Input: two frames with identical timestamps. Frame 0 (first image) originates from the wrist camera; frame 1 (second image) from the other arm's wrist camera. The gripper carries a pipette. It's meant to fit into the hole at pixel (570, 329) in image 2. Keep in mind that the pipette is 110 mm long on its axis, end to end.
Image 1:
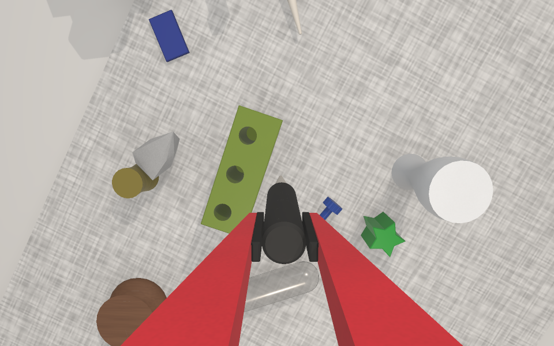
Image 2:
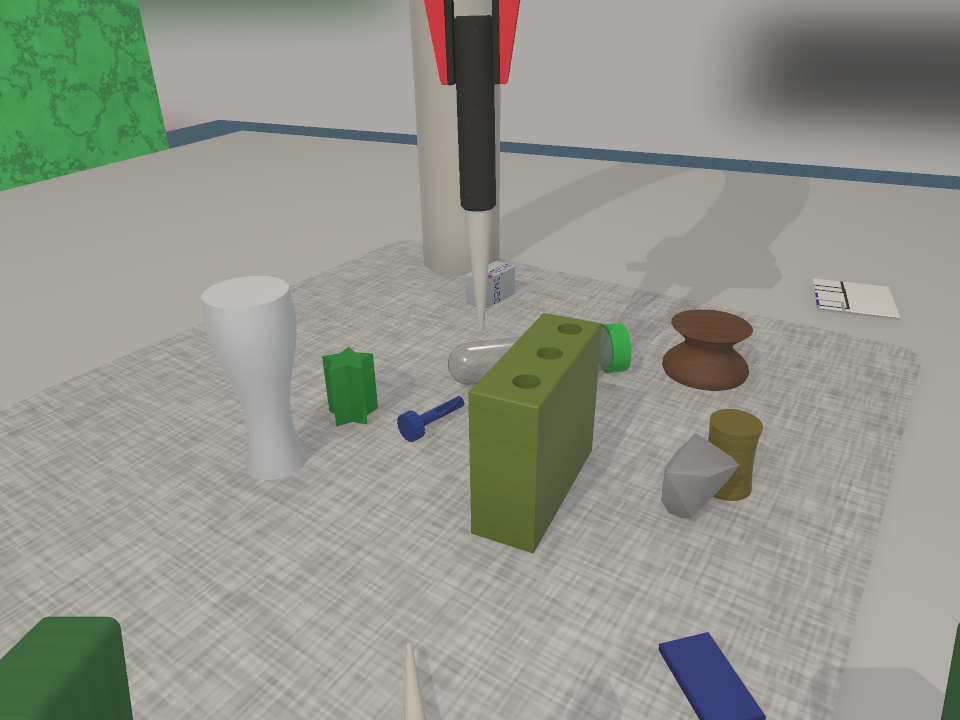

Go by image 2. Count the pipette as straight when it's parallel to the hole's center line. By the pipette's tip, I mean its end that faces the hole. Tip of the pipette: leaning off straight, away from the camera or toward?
Toward
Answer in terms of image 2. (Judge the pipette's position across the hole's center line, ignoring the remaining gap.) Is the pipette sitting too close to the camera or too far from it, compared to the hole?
Too close
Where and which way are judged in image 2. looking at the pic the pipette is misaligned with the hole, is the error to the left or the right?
to the left
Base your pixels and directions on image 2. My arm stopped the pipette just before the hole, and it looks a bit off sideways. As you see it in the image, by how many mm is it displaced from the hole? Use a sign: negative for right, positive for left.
+35.6 mm
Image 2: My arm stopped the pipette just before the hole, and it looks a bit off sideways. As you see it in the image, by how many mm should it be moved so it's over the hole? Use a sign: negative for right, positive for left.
-35.6 mm
